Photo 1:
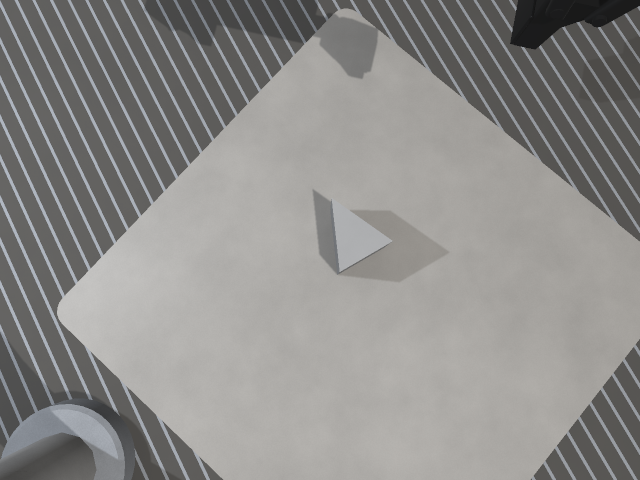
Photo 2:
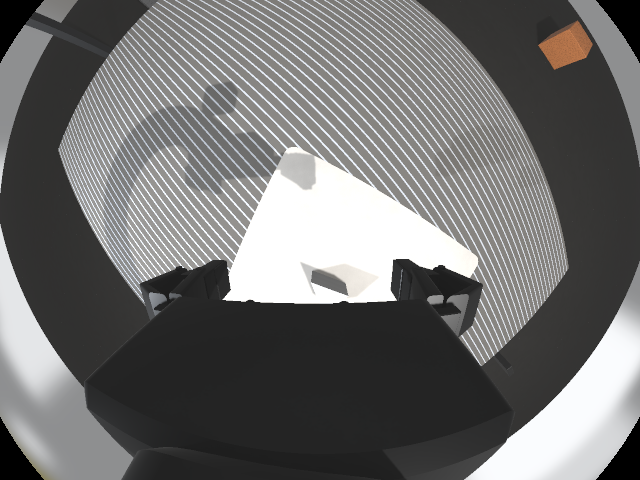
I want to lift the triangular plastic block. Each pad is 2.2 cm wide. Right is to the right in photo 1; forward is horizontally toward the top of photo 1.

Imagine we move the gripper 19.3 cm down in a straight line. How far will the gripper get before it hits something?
About 17.7 cm
